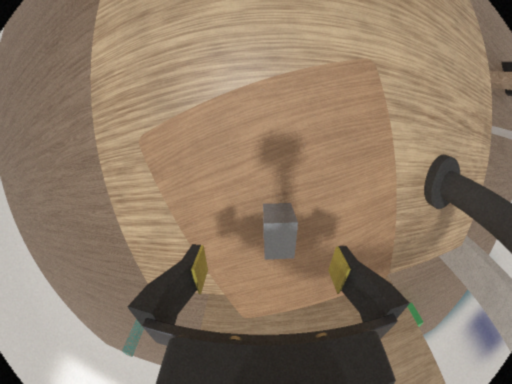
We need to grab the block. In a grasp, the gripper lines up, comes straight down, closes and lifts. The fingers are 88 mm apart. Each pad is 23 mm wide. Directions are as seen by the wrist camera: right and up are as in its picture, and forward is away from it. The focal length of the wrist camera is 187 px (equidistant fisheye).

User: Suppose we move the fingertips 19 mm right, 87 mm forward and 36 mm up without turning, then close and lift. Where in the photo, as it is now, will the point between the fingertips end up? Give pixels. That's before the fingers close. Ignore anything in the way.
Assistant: (281, 201)

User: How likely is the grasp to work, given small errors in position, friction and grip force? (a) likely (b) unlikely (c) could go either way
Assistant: c

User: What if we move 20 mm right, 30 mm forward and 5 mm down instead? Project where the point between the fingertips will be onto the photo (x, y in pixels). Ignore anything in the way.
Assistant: (291, 252)

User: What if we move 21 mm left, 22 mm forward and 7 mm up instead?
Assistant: (241, 242)

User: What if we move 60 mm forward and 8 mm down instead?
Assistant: (265, 247)

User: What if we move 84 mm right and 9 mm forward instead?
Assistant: (370, 248)

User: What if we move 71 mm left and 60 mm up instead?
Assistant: (167, 172)

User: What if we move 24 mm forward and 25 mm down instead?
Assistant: (267, 278)

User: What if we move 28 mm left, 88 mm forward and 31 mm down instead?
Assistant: (240, 258)

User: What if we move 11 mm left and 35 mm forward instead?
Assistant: (254, 246)
